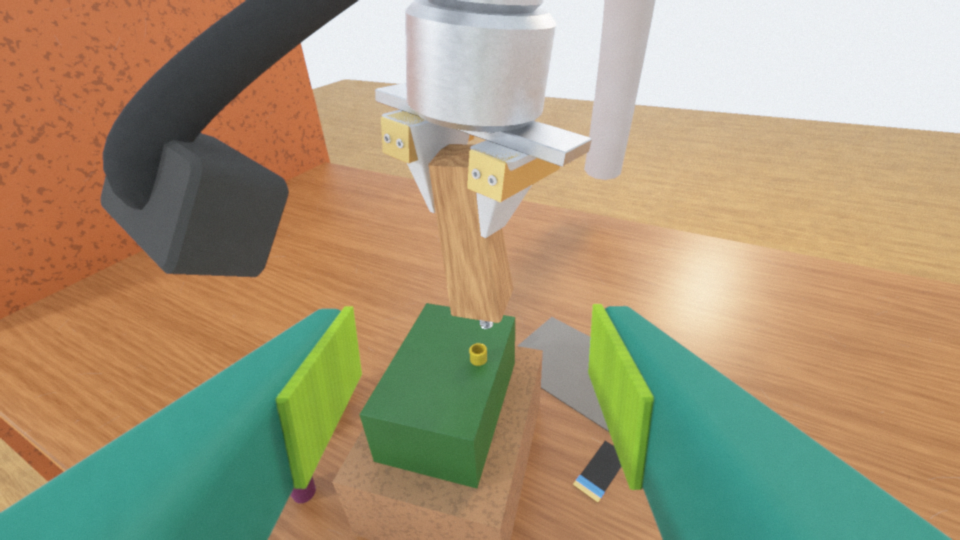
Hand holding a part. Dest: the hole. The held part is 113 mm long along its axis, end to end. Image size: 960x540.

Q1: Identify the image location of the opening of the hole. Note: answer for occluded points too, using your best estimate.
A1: [478, 349]
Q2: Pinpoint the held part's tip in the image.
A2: [486, 324]
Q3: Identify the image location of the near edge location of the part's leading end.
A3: [487, 328]
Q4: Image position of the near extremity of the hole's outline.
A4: [478, 354]
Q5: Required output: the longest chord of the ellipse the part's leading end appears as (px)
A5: 12
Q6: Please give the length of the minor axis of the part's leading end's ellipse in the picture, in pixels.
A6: 9
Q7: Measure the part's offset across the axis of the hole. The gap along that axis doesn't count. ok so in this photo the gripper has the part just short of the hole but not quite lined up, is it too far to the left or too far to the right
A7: too far to the right
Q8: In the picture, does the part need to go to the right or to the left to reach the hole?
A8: It needs to go to the left.
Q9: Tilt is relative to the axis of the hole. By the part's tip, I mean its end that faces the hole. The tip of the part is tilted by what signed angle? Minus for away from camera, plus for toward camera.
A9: -5°
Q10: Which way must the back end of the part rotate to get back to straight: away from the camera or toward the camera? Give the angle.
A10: Away from the camera, 5°
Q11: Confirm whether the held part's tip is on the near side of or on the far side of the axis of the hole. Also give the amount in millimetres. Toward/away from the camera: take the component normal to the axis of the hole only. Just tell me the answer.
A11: 0.2 mm to the far side
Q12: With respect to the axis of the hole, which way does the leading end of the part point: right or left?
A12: right
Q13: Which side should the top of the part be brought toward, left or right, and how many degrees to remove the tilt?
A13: Right, 5°
